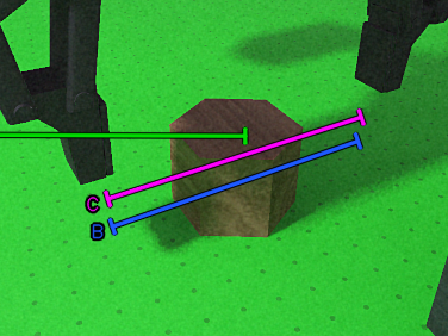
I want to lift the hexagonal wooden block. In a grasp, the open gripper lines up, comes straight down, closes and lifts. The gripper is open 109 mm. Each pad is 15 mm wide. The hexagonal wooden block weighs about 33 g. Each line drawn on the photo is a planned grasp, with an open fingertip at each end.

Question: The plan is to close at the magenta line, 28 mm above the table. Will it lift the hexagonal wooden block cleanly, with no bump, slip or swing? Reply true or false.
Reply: true
